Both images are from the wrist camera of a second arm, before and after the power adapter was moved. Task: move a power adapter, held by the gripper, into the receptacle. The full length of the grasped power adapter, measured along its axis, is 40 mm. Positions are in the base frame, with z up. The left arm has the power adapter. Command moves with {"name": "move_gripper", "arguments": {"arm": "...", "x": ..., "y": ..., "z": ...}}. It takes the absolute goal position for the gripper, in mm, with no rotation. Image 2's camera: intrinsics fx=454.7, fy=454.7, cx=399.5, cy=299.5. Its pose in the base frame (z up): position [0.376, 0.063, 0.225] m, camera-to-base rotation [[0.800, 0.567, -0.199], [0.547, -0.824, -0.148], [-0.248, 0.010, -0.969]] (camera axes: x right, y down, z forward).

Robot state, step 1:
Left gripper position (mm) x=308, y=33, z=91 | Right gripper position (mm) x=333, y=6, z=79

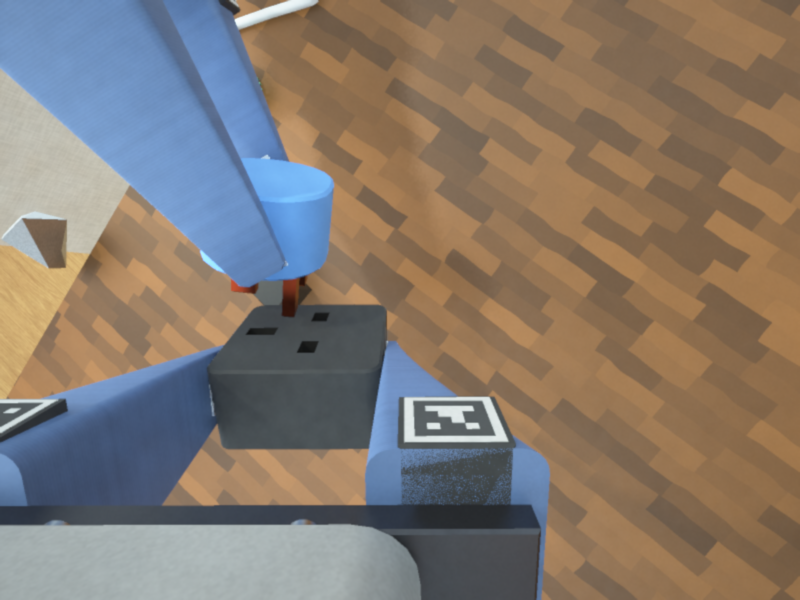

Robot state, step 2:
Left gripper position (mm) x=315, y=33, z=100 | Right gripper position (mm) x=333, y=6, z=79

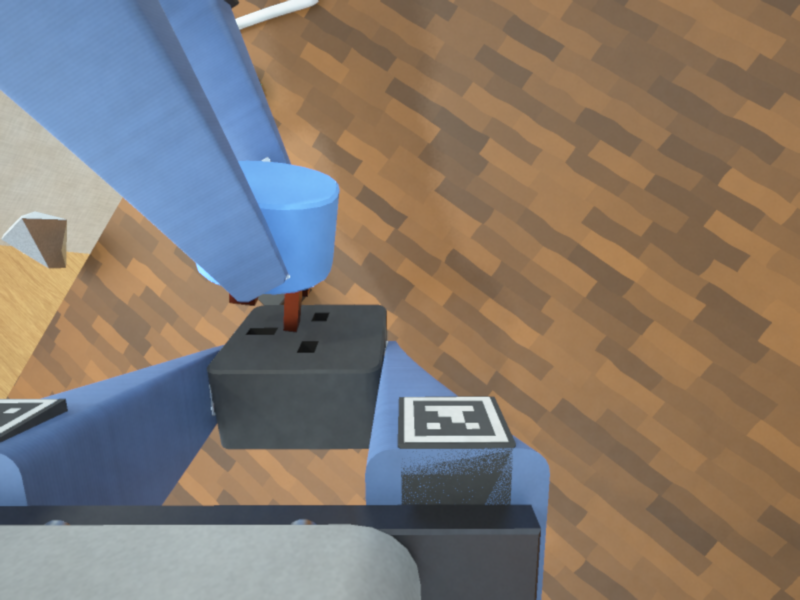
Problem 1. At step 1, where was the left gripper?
x=308, y=33, z=91
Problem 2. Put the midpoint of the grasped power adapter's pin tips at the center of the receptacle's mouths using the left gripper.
{"name": "move_gripper", "arguments": {"arm": "left", "x": 324, "y": 29, "z": 98}}
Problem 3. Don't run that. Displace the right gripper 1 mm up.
{"name": "move_gripper", "arguments": {"arm": "right", "x": 333, "y": 6, "z": 80}}
